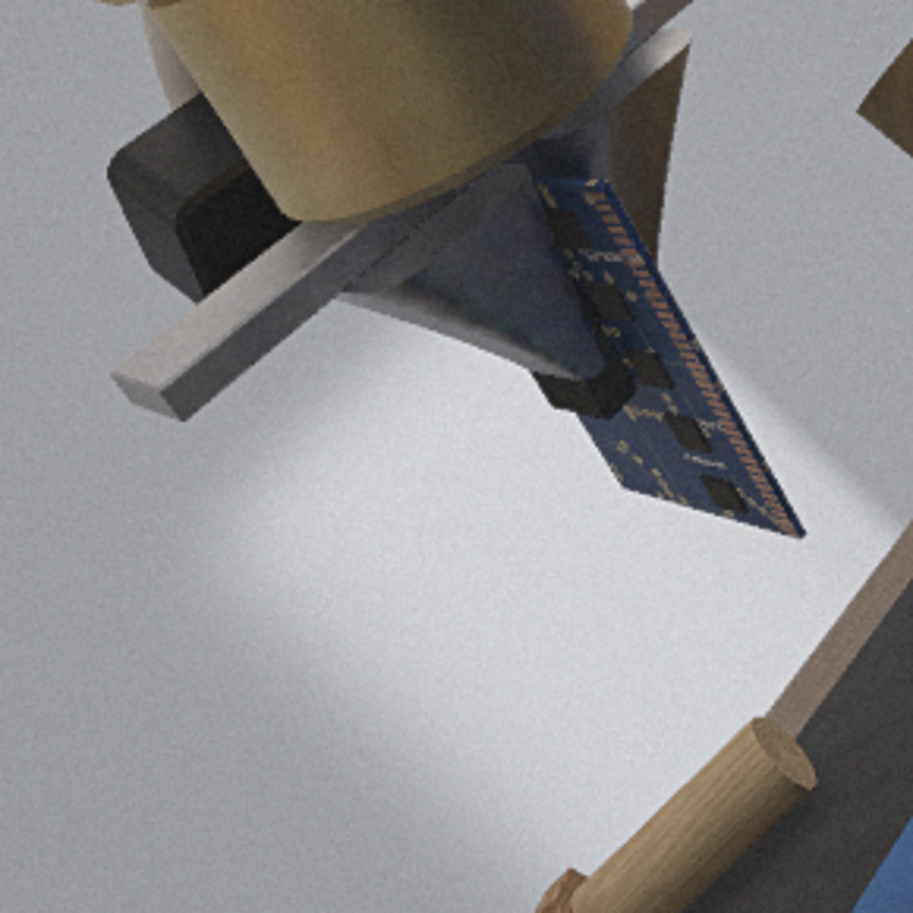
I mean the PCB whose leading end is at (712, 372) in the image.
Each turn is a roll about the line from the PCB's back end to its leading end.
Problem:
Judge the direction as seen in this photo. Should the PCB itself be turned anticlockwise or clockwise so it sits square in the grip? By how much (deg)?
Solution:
Clockwise, 1 degree
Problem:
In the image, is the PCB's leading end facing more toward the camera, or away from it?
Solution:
Toward
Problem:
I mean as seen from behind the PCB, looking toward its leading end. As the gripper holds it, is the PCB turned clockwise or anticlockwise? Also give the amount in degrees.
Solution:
Clockwise, 1 degree
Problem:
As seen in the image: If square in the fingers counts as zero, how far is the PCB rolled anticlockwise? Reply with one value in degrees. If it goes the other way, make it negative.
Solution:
1
